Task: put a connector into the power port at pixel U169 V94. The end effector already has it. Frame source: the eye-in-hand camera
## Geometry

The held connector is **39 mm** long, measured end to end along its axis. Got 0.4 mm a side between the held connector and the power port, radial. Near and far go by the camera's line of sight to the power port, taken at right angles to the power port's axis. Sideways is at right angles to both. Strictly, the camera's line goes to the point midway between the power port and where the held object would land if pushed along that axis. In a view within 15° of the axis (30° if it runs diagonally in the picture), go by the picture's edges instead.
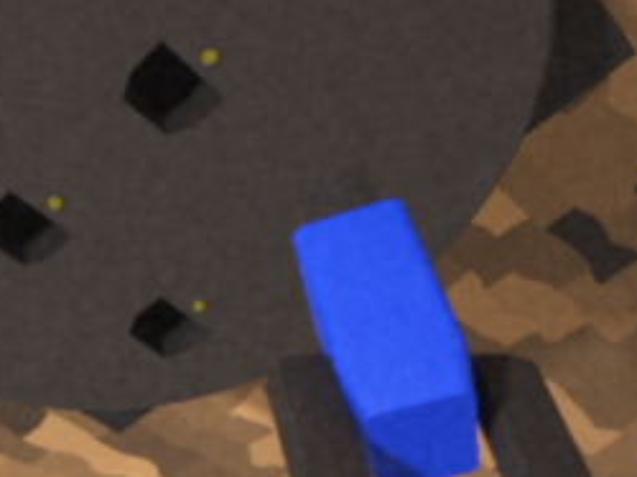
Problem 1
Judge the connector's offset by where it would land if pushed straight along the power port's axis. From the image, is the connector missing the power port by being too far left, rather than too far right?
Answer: No
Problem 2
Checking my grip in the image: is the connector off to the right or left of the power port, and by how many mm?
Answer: Right, 12.1 mm
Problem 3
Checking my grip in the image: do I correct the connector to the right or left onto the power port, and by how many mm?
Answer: Left, 12.1 mm
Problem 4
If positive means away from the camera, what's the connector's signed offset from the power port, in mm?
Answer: +14.3 mm
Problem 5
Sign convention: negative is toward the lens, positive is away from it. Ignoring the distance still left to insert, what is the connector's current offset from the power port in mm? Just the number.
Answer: 14.3
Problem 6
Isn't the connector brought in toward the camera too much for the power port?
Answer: No
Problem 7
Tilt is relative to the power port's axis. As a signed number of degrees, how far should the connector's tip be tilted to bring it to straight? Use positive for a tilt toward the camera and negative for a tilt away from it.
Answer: -3°
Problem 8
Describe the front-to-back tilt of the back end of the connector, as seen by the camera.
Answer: Leaning away from the camera
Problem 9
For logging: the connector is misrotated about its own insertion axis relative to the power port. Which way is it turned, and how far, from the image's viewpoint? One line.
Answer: clockwise 25 degrees
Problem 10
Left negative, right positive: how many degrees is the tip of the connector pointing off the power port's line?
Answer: 6°
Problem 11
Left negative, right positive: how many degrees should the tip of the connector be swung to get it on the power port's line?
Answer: -6°
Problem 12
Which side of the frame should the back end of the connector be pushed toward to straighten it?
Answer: Right
